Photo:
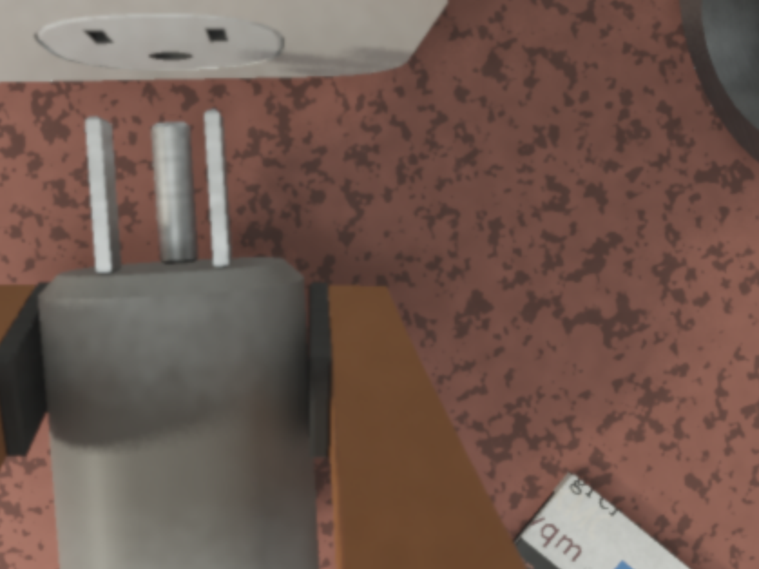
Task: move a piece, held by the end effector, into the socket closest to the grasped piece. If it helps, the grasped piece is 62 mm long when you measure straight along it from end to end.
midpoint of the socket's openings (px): (164, 46)
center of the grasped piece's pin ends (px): (163, 119)
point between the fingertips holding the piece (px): (185, 326)
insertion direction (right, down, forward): [-0.02, -1.00, -0.04]
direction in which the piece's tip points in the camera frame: [-0.05, -1.00, -0.08]
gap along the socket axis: 0.008 m
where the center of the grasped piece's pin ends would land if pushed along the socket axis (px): (161, 48)
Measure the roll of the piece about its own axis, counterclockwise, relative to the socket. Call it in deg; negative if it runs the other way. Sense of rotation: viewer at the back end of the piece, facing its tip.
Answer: 1
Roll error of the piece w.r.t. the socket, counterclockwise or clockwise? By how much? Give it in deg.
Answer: counterclockwise, 1°
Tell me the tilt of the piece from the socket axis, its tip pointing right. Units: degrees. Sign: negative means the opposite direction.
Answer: -2
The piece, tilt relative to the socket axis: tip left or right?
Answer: left
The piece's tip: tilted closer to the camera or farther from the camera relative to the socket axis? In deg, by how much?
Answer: closer, 2°
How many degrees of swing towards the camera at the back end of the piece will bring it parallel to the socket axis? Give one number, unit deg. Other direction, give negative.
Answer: 2
